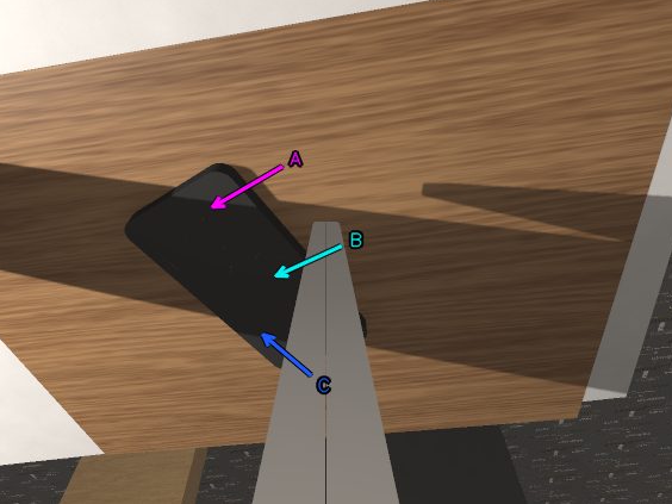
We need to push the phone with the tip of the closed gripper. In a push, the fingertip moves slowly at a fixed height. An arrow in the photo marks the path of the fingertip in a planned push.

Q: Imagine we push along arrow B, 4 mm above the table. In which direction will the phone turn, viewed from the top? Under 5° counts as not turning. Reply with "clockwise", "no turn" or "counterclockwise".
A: no turn

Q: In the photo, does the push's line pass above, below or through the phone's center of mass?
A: Through it

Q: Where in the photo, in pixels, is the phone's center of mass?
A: [258, 282]

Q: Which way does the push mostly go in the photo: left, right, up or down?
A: left

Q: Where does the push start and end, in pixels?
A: From [340, 246] to [276, 275]
